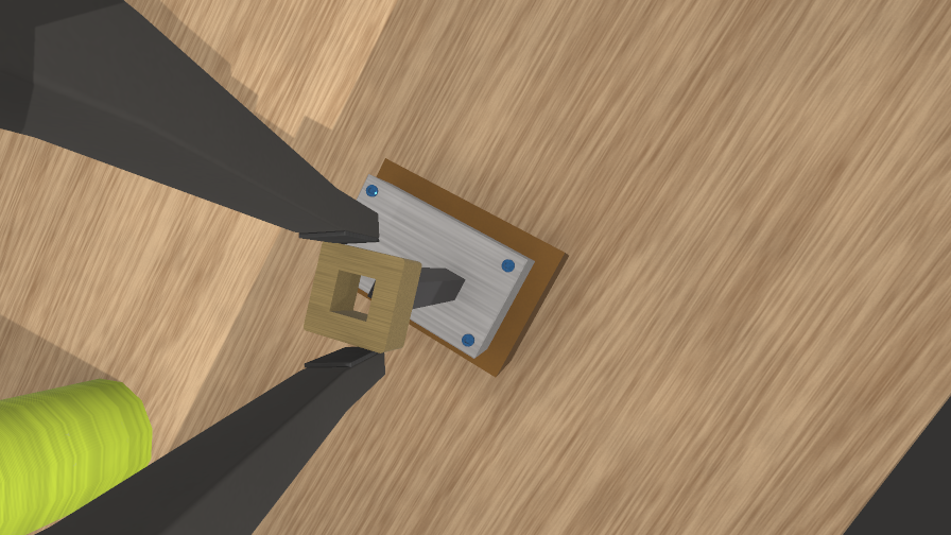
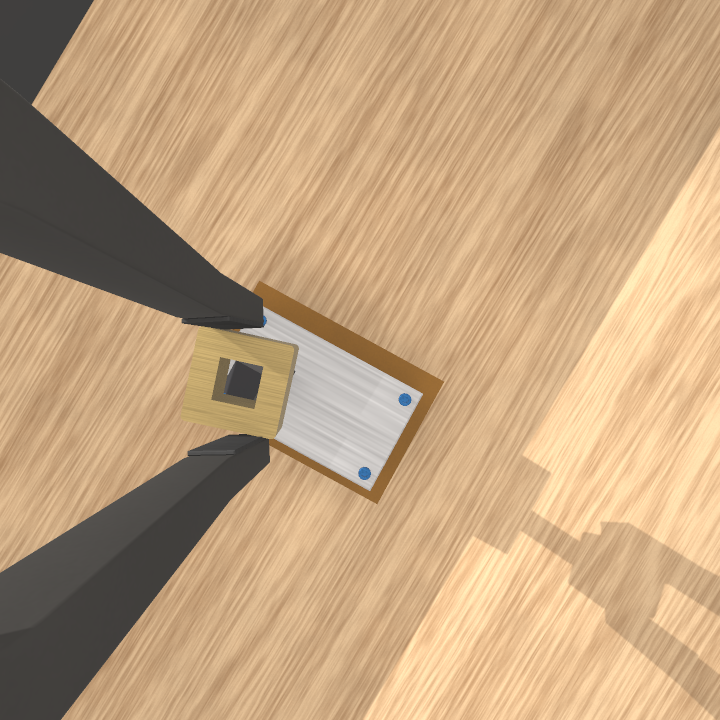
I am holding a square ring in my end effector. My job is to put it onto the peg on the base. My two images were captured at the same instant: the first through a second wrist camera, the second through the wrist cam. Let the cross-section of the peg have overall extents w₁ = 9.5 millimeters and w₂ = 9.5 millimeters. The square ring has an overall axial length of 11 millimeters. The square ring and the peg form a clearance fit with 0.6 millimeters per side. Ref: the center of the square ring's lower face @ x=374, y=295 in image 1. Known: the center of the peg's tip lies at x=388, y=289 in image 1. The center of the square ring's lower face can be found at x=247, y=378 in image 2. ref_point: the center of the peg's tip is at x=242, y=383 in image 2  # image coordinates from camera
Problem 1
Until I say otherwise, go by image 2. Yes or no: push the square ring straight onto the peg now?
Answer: No. Tilt the square ring's rear end 3° toward the top of the picture, pivoting on its leading end. Turn it 16° clockwise, as seen from its rear end. Move the square ring 2.2 mm to the left and 1.5 mm toward the bottom of the picture. Then push it straight on.

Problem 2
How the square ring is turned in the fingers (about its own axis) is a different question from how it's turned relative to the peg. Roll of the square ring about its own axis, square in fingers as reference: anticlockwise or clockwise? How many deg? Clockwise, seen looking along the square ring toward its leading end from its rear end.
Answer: 15° clockwise
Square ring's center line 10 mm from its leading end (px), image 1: x=355, y=295
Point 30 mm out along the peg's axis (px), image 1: x=327, y=295
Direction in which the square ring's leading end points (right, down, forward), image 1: [0.28, 0.05, 0.96]
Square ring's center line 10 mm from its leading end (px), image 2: x=238, y=382
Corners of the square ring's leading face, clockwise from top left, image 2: x=212, y=325, x=299, y=345, x=281, y=430, x=194, y=411
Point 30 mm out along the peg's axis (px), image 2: x=206, y=390
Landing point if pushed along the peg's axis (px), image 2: x=250, y=377
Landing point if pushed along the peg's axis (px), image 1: x=380, y=295
